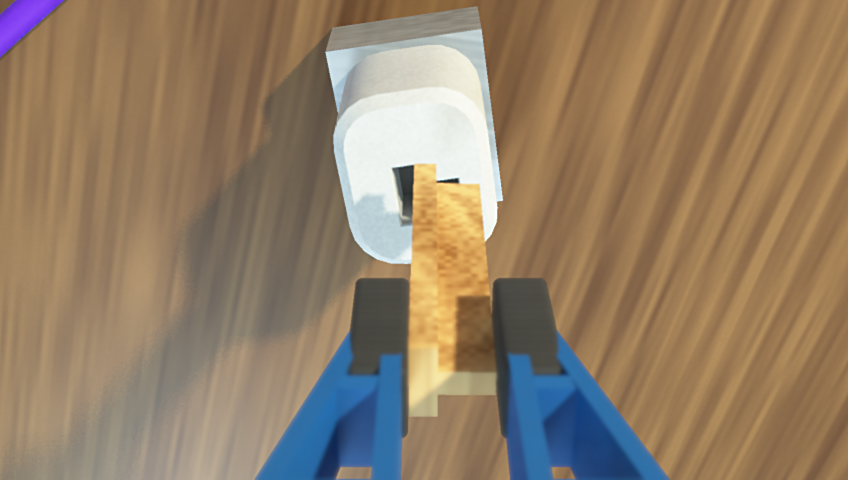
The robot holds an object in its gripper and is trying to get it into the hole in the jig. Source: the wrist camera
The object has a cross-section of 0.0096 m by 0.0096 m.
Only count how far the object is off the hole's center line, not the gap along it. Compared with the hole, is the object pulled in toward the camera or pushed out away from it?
Pulled in
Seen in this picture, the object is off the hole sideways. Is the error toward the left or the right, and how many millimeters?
Toward the right, 2.9 mm
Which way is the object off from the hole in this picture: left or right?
right
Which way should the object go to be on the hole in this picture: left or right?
left
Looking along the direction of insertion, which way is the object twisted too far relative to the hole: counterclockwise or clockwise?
clockwise
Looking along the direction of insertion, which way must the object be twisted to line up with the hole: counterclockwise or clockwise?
counterclockwise
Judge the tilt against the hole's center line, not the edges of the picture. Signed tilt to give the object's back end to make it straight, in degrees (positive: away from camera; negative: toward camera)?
-3°
